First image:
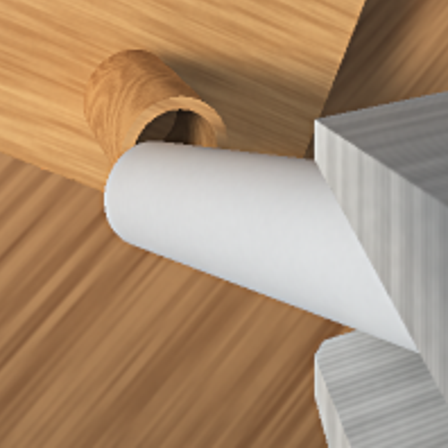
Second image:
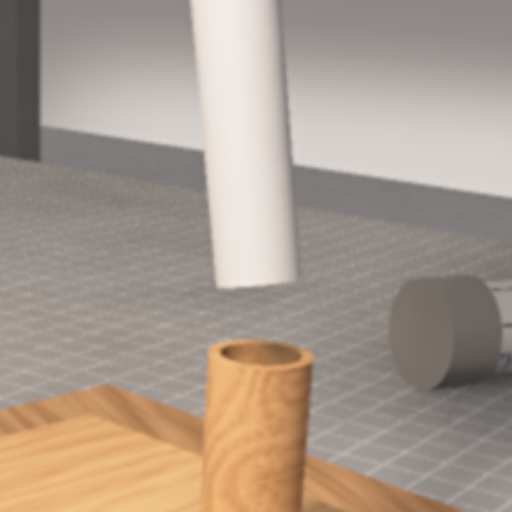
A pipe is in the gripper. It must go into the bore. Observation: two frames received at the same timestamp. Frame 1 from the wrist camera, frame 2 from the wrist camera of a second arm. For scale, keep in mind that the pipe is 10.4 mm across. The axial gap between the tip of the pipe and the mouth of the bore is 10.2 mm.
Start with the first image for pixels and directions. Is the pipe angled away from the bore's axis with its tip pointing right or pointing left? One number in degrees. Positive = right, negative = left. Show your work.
Tip at (150, 192)
30 mm back along its center line: (261, 219)
If it were straight, that would be at (219, 301)
The difference has a component of 44.3 px right
At about 11.31 px/mm, that's 44.3 / 11.31 = 3.9 mm
Its rear end leans asin(3.9 / 30) = 7° that way, so its tip points left
=> -7

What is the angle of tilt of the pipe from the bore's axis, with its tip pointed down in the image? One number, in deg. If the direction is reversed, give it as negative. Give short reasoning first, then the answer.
Tip at (150, 192)
30 mm back along its center line: (261, 219)
If it were straight, that would be at (219, 301)
The difference has a component of 72.0 px up in the image
At about 12.66 px/mm, that's 72.0 / 12.66 = 5.7 mm
Its rear end leans asin(5.7 / 30) = 11° that way, so its tip points down in the image
=> 11

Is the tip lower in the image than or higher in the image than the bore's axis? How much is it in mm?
Lower, 0.7 mm
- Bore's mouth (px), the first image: (175, 155)
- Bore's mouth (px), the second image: (260, 354)
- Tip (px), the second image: (259, 283)
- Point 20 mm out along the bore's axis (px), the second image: (270, 194)
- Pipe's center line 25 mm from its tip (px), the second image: (241, 66)
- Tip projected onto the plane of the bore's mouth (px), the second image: (254, 364)
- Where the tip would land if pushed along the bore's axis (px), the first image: (133, 166)
